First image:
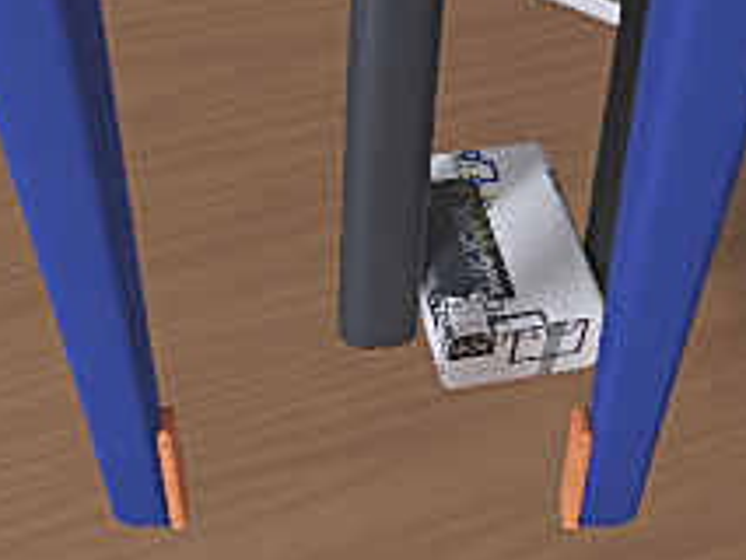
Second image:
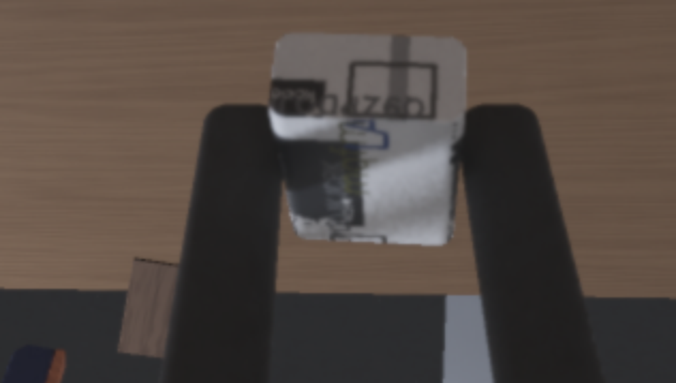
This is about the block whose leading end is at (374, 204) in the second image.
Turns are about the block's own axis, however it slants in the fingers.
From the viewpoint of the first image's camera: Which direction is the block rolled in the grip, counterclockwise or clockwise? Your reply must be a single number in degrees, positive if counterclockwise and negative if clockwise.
4.3
